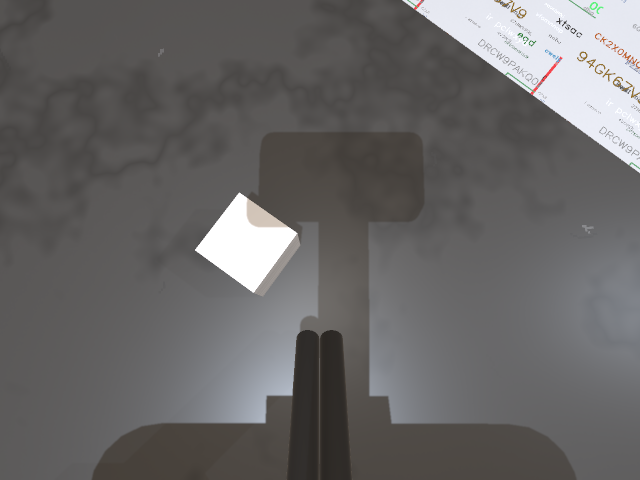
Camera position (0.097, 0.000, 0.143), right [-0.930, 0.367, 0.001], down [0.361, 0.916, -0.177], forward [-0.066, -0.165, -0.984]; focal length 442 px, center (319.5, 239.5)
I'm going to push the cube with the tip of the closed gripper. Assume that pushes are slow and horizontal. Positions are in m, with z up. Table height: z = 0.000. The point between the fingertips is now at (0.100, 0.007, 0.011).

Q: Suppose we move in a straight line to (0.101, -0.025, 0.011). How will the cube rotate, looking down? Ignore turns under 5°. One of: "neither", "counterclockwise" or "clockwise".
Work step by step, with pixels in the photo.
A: The push goes from (319, 345) to (274, 246).
In the photo, it goes mostly up.
The center of mass is at (251, 247).
The push's line passes right of the center of mass.
Pushing up, right of the center of mass, turns it counterclockwise.
Answer: counterclockwise

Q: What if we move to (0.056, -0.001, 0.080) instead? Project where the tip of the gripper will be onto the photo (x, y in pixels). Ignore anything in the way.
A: (570, 207)

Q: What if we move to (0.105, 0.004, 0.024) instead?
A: (296, 343)
